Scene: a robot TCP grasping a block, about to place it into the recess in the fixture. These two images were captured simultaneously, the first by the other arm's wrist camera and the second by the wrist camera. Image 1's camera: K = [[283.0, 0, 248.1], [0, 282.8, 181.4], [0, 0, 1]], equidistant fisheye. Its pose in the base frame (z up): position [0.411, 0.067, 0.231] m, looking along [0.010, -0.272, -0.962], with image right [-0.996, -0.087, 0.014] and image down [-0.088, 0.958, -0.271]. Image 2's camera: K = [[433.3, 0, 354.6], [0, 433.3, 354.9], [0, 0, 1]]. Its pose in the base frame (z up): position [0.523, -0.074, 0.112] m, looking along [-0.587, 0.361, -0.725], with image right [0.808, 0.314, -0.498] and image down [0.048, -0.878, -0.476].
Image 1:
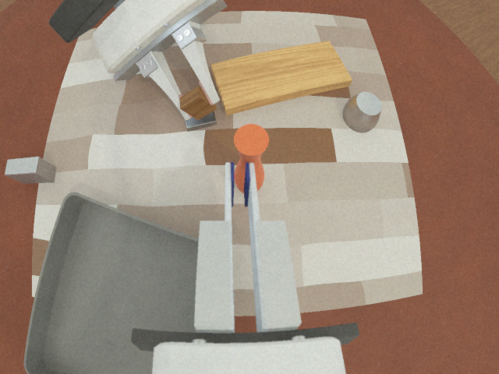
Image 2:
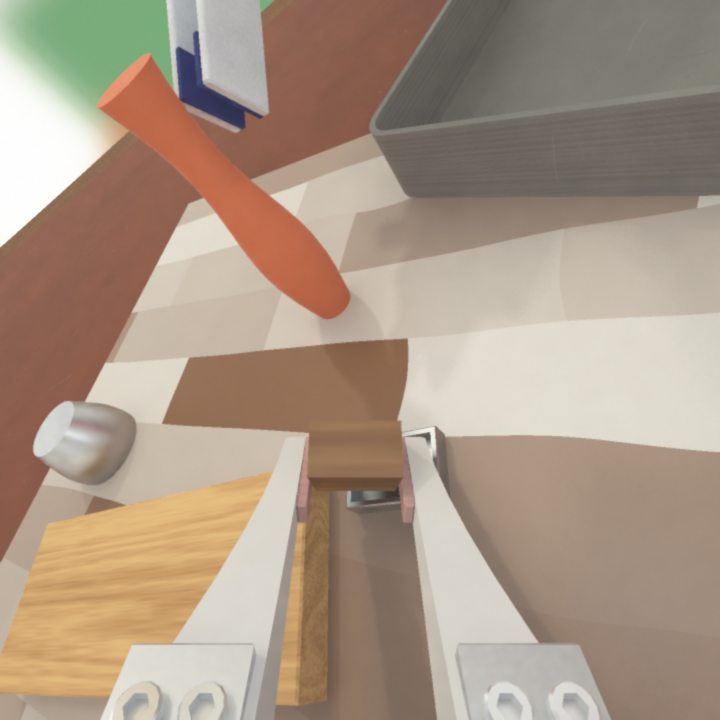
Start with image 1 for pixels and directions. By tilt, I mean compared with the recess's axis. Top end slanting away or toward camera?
away

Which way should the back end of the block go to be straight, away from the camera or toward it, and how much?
Toward the camera, 11 degrees.

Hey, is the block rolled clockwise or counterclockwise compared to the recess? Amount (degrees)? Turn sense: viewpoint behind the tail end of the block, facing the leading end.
Clockwise, 1°

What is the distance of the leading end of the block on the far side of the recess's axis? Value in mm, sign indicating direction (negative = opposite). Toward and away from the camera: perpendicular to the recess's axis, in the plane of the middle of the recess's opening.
+0.4

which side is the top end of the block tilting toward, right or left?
left

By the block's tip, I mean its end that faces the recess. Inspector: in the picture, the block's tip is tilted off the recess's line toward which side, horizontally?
Right

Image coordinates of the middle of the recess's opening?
x=199, y=115

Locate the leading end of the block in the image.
x=206, y=109

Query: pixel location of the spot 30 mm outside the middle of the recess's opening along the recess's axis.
x=194, y=97

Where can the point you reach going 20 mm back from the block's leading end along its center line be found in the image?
x=191, y=99

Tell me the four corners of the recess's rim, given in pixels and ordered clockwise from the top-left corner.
x=184, y=111, x=210, y=105, x=214, y=120, x=187, y=126

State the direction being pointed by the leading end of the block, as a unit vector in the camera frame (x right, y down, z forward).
[0.50, 0.25, 0.83]

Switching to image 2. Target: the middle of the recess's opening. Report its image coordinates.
x=390, y=467

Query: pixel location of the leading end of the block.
x=355, y=466

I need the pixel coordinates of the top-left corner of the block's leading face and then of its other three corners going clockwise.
x=317, y=443, x=392, y=443, x=394, y=491, x=316, y=491

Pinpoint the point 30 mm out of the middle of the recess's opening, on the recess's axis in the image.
x=331, y=428

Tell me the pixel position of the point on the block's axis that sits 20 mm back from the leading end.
x=355, y=451

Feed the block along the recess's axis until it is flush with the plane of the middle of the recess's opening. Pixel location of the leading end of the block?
x=366, y=473

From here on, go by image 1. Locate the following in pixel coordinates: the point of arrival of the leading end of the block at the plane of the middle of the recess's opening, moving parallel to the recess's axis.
x=207, y=113

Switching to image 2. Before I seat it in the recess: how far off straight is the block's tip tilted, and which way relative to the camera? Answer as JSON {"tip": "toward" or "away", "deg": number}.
{"tip": "away", "deg": 30}

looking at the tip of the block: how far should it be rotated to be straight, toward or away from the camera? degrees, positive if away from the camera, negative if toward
-30°
